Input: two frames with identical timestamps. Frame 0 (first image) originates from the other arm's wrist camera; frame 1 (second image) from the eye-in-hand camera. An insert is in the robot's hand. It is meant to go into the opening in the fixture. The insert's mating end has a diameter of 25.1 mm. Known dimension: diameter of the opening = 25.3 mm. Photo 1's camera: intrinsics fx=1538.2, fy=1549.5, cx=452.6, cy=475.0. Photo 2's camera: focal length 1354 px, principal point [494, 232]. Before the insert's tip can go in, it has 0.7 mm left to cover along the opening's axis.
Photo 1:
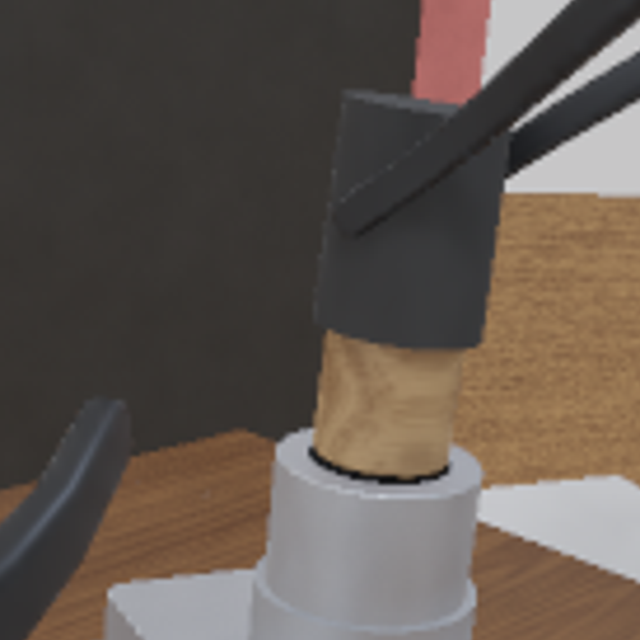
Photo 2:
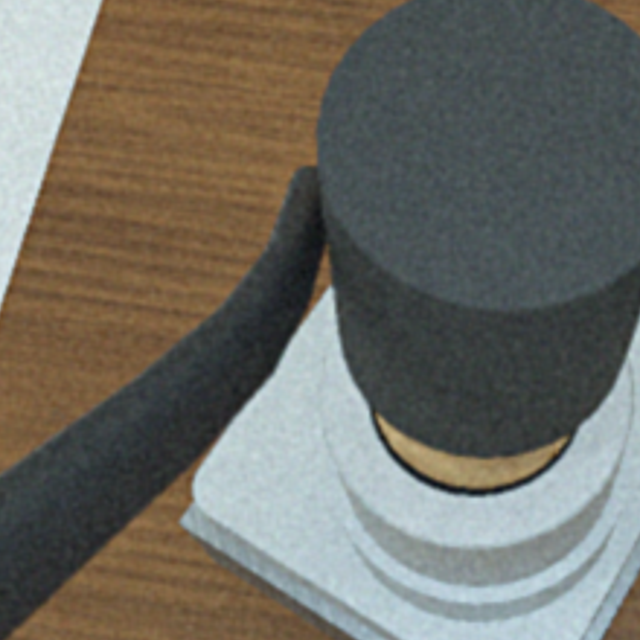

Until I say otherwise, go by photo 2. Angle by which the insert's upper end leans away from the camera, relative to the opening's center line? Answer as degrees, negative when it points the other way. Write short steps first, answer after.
Lower end at [476, 387]
50 mm back along its center line: [496, 205]
If it were straight, that would be at [470, 203]
The difference has a component of 2.9 px toward the camera
At about 10.36 px/mm, that's 2.9 / 10.36 = 0.3 mm
Its upper end leans asin(0.3 / 50) = 0° that way
Final answer: 0
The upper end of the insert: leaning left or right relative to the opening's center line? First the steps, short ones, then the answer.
Lower end at [476, 387]
50 mm back along its center line: [496, 205]
If it were straight, that would be at [470, 203]
The difference has a component of 26.7 px right
At about 11.53 px/mm, that's 26.7 / 11.53 = 2.3 mm
Its upper end leans asin(2.3 / 50) = 3° that way, so its lower end points left
Final answer: Right
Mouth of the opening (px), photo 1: [379, 458]
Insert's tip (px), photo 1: [380, 455]
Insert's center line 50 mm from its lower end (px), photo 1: [418, 179]
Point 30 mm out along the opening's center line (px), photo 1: [397, 298]
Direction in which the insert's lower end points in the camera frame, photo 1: [-0.15, 0.94, 0.29]
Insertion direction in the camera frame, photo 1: [-0.12, 0.94, 0.33]
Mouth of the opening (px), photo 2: [476, 389]
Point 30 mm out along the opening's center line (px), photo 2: [473, 294]
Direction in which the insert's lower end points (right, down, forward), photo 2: [-0.05, 0.42, 0.91]
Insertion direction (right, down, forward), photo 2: [0.00, 0.42, 0.91]
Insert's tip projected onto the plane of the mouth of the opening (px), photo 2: [476, 388]
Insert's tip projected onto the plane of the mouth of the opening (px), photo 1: [379, 458]
